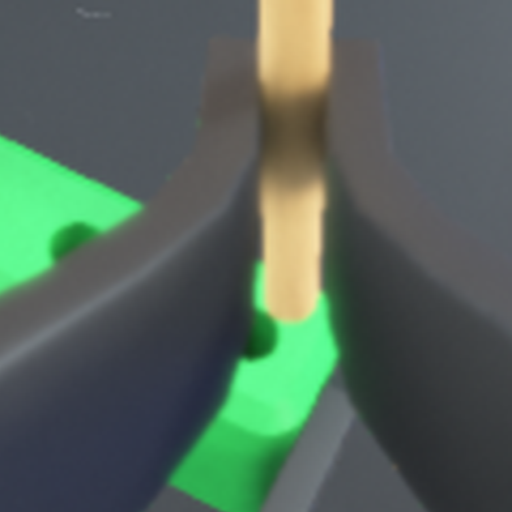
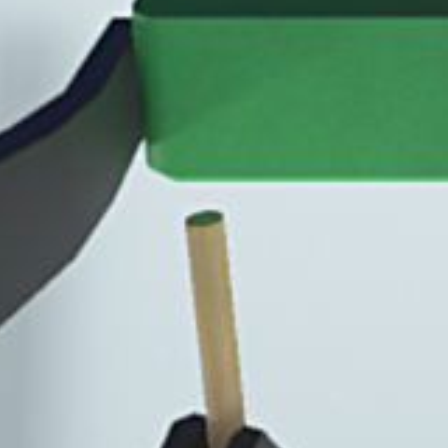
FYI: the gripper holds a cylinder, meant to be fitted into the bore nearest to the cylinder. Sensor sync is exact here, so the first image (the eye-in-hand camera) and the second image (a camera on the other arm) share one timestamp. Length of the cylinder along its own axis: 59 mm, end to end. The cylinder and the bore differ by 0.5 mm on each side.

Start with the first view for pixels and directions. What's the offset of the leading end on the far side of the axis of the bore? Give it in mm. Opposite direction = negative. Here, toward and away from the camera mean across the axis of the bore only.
0
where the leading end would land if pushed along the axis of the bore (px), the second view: (199, 153)
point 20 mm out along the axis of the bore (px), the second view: (234, 309)
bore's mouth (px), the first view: (249, 333)
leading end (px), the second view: (204, 218)
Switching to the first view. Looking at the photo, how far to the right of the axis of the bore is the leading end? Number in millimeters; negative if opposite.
3
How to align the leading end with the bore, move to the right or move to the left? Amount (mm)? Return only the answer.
left, 3 mm
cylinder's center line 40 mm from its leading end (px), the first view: (294, 45)
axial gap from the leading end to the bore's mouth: 8 mm
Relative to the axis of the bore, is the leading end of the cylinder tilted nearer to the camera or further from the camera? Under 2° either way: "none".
further
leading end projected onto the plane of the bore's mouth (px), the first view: (278, 344)
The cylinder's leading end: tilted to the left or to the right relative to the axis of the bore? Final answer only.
right
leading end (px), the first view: (290, 297)
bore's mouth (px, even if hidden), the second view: (224, 154)
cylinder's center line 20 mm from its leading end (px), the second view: (222, 384)
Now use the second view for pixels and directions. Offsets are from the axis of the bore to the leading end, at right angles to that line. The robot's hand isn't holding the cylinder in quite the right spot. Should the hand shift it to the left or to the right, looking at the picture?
It should shift it to the right.
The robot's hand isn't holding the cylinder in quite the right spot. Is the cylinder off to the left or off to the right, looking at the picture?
It's off to the left.
